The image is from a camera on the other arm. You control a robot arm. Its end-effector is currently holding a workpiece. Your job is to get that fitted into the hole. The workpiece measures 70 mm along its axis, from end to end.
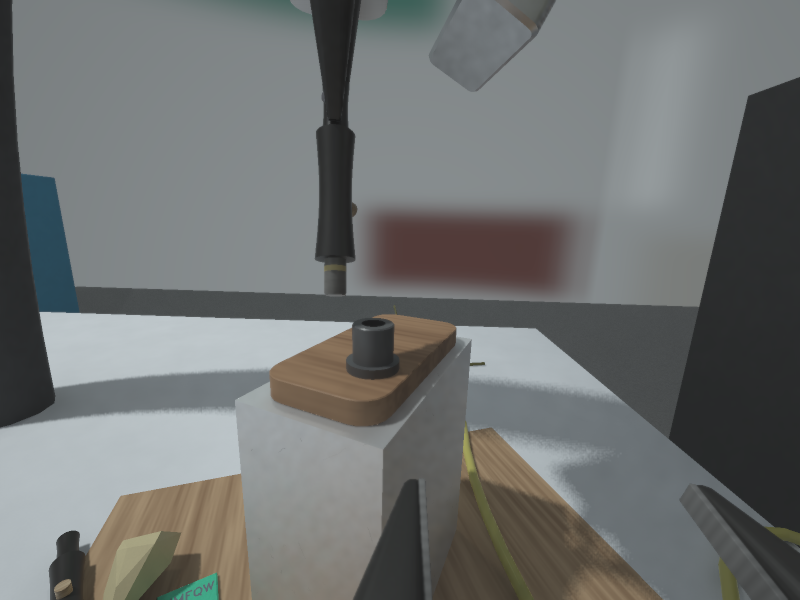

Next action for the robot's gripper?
Swing the workpiece's tail end 18° toward the camera, pivoting on its leading end. Shift the workpiece 12 mm right. Then guide it straight in.
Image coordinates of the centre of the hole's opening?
(373, 323)
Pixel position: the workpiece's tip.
(335, 295)
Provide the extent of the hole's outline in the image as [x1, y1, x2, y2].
[361, 319, 385, 326]
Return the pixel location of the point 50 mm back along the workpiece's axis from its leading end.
(335, 143)
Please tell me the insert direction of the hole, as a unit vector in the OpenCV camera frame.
[-0.03, 0.97, 0.22]
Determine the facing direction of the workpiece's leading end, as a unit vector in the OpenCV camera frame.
[0.01, 1.00, -0.09]
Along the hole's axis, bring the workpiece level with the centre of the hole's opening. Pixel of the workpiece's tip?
(335, 323)
